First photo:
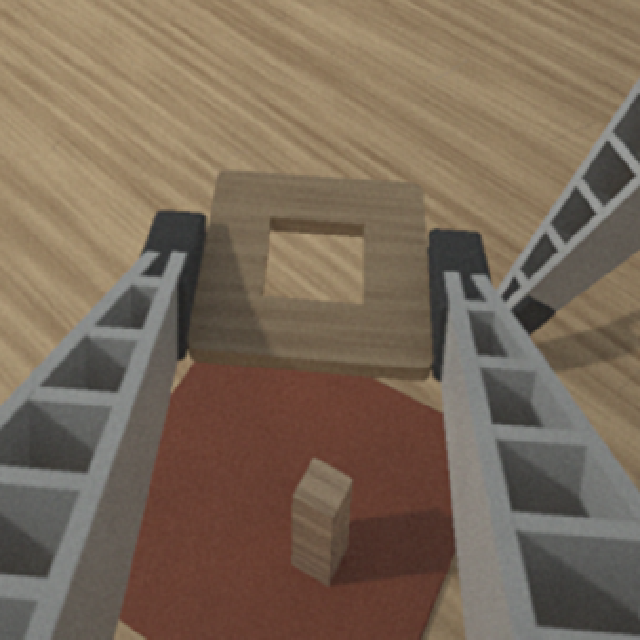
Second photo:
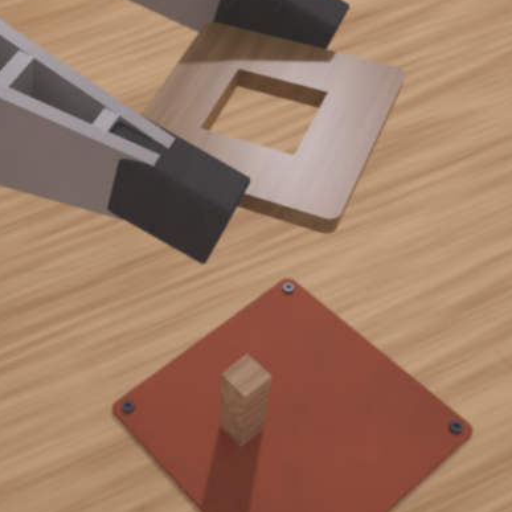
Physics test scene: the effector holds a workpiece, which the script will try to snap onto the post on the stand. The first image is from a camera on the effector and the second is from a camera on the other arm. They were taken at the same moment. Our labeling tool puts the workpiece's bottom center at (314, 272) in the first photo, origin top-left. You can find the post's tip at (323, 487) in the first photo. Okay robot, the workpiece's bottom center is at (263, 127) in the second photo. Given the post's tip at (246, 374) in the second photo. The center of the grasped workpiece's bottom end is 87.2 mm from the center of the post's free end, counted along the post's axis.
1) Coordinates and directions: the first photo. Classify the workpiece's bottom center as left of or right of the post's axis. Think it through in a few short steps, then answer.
Bottom at (314, 272), post at (323, 487)
Gap along the axis ≈ 87.2 mm
Pushed straight on, it lands at (306, 496)
Its miss has a component of 16.3 px left
Scale that way ≈ 4.06 px/mm
Offset = 16.3 / 4.06 = 4.0 mm
Answer: Left
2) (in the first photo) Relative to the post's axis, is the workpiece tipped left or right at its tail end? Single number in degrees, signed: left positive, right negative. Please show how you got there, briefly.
Bottom at (314, 272)
10 mm back along its center line: (316, 238)
If it were straight, that would be at (315, 238)
The difference has a component of 0.6 px right
At about 5.3 px/mm, that's 0.6 / 5.3 = 0.1 mm
Its tail end leans asin(0.1 / 10) = 1° that way, so its bottom points left
Answer: -1
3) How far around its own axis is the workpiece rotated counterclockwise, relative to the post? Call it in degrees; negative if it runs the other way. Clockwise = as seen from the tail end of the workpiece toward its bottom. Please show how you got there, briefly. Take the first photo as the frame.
Across its bottom, its midline runs from (204, 263) to (425, 281)
Matched to the post, that would run from (220, 228) to (416, 321)
So it's rolled about 25° counterclockwise
Answer: 25
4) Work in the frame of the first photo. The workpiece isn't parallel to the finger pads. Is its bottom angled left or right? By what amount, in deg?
1° left
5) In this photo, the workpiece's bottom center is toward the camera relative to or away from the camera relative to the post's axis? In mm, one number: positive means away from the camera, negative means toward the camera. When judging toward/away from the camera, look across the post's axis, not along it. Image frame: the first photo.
-2.4
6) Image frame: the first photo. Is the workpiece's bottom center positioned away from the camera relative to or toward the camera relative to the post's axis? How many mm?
2.4 mm toward
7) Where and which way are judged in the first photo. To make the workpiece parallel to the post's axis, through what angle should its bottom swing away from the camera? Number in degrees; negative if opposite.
1
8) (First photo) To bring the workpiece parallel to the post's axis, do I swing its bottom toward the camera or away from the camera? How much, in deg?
1° away
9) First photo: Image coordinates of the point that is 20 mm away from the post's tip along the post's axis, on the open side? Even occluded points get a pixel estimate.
(325, 444)
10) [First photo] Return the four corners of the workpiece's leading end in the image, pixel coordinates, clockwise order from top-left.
(218, 182), (421, 196), (431, 383), (186, 362)
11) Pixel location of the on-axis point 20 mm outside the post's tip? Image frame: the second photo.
(249, 338)
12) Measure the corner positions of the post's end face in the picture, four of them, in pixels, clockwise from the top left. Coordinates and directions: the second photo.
(221, 373), (247, 353), (271, 376), (245, 396)
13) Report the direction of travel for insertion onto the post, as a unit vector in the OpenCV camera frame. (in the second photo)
[0.06, 0.49, 0.87]
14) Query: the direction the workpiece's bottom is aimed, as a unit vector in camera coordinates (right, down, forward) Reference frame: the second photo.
[0.05, 0.47, 0.88]
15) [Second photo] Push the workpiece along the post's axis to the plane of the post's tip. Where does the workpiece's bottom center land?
(243, 362)
